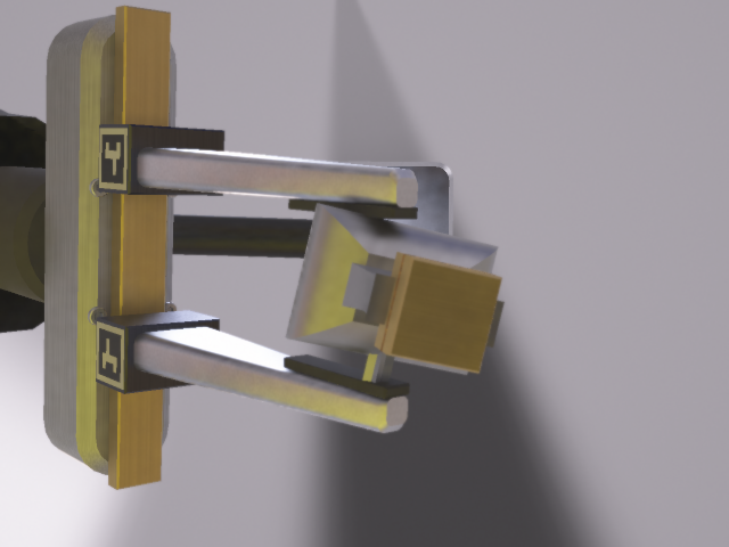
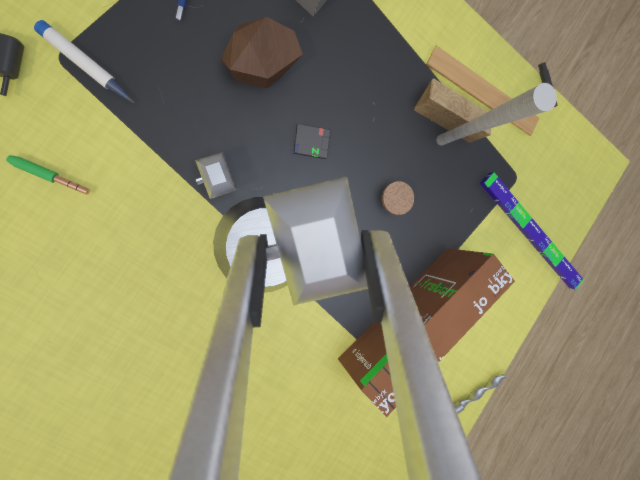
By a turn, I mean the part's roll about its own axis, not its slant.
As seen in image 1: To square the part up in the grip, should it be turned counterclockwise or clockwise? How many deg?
11 degrees counterclockwise
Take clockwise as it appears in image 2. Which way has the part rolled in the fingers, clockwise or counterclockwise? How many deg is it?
11 degrees counterclockwise
